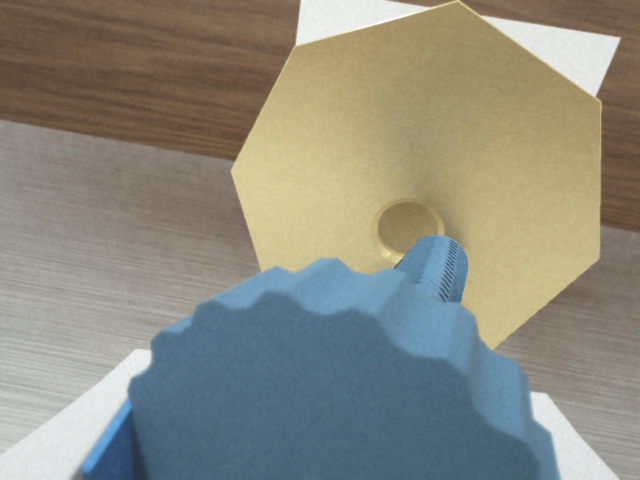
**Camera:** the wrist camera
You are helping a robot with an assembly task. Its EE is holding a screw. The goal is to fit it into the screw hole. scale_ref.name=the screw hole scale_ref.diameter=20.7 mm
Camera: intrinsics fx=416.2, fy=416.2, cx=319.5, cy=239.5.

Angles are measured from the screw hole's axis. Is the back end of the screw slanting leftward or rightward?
It slants leftward.
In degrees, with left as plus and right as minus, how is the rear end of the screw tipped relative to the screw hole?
+8°
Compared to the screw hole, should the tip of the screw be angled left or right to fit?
Left.
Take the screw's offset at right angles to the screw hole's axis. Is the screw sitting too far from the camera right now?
Yes
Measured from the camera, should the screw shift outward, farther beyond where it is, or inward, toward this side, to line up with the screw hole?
Inward
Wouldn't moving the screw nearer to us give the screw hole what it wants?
Yes
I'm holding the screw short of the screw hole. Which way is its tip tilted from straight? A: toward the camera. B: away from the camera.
B
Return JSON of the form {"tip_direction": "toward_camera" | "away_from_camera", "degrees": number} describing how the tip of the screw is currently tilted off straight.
{"tip_direction": "away_from_camera", "degrees": 12}
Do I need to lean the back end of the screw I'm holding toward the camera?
No.
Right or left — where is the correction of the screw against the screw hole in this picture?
Left
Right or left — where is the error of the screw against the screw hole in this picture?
Right
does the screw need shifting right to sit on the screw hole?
no
